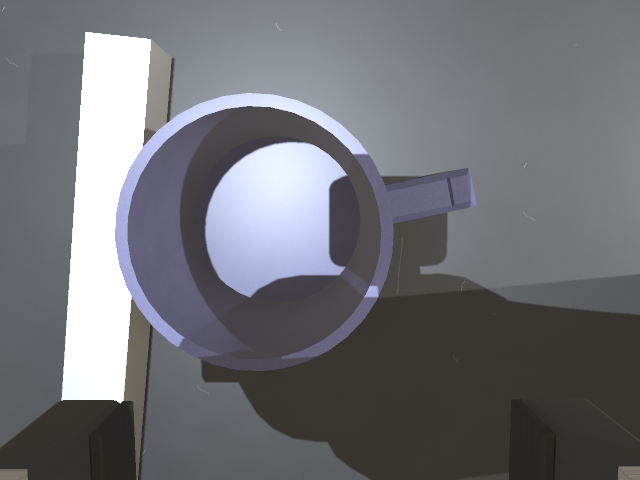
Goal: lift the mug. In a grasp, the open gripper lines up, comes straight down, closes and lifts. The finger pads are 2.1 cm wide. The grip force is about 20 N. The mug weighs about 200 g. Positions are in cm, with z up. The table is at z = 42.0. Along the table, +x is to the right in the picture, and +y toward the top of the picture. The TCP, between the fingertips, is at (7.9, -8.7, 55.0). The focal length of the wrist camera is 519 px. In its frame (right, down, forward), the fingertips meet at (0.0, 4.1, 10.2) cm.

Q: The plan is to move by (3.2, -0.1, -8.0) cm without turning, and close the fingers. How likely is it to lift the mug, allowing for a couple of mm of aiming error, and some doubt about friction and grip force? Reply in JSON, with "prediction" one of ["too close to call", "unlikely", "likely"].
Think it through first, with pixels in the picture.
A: Open fingertips: (309, 341) and (518, 340)
Their height above the table: 5.0 cm
Way in: a finger hits the mug at (305, 361).
Answer: {"prediction": "unlikely"}
